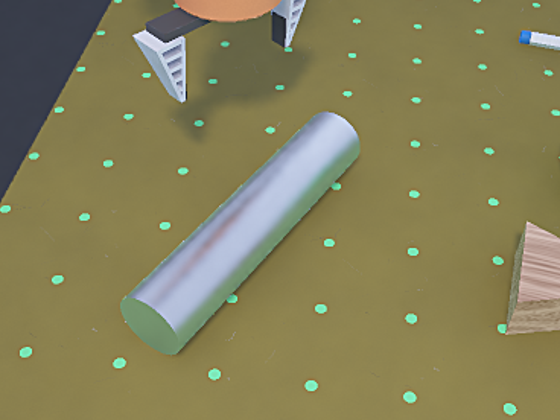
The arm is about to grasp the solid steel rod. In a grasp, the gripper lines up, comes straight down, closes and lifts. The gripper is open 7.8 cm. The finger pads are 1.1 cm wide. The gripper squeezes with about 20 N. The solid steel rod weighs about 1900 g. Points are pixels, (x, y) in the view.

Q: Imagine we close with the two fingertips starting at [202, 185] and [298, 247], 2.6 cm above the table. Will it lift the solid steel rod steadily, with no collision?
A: No.
